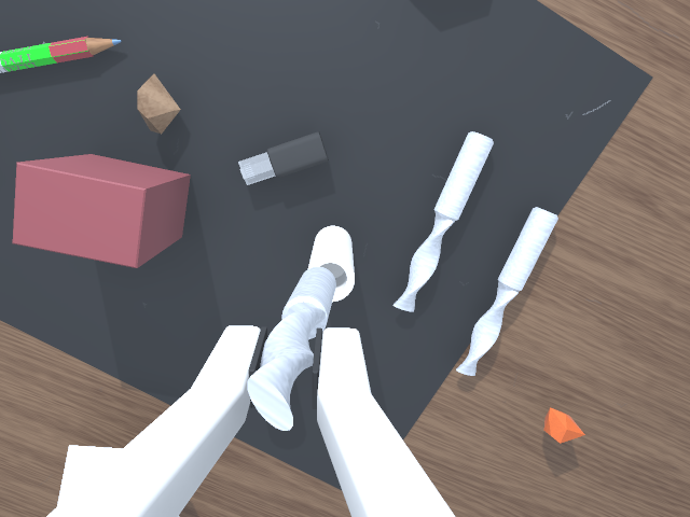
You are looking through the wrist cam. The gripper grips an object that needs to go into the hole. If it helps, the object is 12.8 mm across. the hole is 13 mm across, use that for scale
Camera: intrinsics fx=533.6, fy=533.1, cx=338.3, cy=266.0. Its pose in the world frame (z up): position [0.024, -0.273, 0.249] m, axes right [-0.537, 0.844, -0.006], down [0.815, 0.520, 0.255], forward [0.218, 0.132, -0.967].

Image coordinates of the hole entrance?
[330, 278]
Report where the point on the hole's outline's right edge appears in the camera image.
[346, 280]
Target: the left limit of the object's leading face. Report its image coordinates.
[304, 281]
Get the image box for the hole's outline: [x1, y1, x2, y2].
[314, 262, 347, 294]
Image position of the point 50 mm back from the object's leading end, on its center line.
[300, 329]
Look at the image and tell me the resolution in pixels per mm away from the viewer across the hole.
2.4
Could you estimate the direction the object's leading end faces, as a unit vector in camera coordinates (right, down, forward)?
[0.06, -0.21, 0.98]
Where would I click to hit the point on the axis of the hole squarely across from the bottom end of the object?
[329, 294]
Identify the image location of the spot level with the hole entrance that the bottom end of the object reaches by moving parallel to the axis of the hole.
[320, 268]
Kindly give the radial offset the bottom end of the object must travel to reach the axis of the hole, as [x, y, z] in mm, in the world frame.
[1.4, 5.4, 0.0]
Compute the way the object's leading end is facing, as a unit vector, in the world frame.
[0.01, 0.07, -1.00]
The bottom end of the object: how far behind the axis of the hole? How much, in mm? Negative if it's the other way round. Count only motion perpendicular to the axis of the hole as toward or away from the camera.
-4
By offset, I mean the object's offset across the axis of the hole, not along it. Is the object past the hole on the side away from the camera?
No
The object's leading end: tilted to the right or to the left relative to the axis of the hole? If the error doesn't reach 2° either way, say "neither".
right
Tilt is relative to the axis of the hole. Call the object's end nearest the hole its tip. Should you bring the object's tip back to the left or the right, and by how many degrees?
The left, 3°
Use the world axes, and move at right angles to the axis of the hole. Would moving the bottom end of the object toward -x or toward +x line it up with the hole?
+x
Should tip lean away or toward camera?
toward
